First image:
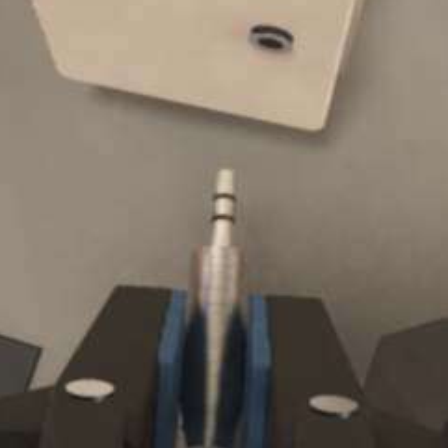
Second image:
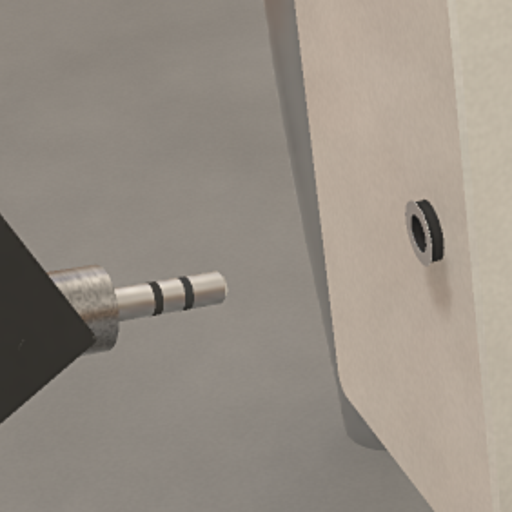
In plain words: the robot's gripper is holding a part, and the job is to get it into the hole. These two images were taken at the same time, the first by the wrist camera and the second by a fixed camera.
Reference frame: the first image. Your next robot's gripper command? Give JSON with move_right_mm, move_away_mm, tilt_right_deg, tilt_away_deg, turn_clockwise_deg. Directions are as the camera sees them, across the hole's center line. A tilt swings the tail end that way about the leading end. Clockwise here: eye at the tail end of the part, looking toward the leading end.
{"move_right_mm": 2.1, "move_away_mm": -1.2, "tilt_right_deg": -9, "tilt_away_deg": 11, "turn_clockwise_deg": 0}
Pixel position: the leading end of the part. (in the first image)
(226, 173)
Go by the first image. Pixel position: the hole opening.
(270, 43)
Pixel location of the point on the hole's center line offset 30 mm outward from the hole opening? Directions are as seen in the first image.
(228, 223)
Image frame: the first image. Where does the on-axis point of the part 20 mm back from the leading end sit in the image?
(218, 296)
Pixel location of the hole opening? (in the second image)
(418, 233)
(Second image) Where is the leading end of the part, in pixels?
(222, 286)
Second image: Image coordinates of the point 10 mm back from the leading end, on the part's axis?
(136, 301)
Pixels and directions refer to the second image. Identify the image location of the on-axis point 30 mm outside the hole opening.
(155, 305)
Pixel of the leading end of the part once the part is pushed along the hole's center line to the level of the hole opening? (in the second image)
(412, 234)
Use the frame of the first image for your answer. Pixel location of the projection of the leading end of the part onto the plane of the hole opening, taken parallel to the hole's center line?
(257, 43)
